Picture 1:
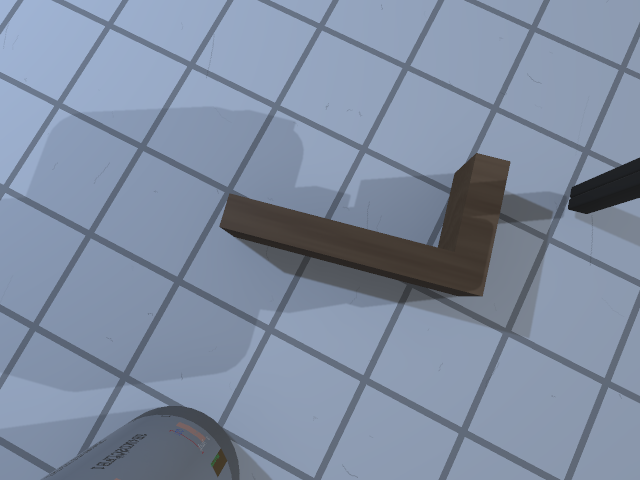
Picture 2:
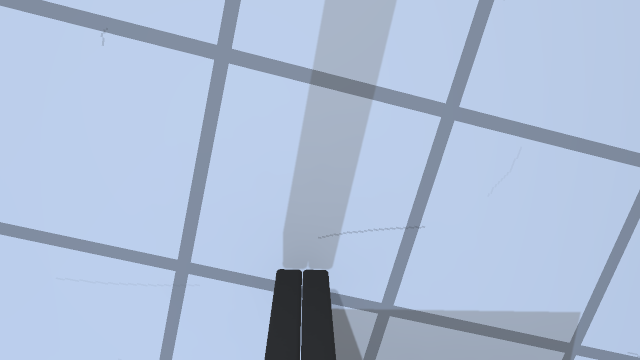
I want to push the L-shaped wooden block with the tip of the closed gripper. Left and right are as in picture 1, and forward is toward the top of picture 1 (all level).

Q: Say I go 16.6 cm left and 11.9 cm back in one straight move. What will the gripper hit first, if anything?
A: The L-shaped wooden block
